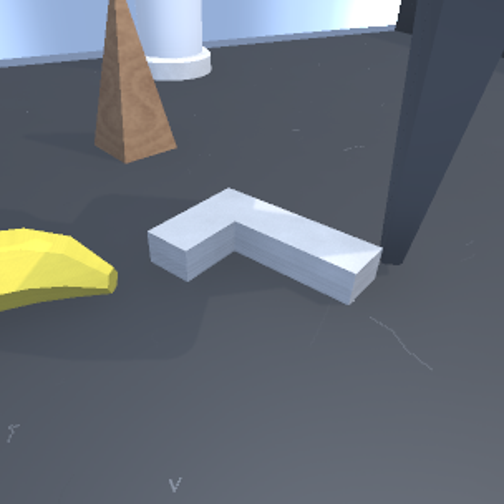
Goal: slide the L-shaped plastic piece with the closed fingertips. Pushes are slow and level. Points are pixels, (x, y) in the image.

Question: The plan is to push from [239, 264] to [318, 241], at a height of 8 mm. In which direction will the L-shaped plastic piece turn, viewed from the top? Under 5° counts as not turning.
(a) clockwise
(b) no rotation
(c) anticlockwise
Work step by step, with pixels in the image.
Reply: In the image, it goes mostly right.
The center of mass is at [257, 240].
The push's line passes below the center of mass.
Pushing right, below the center of mass, turns it counterclockwise.
Answer: c
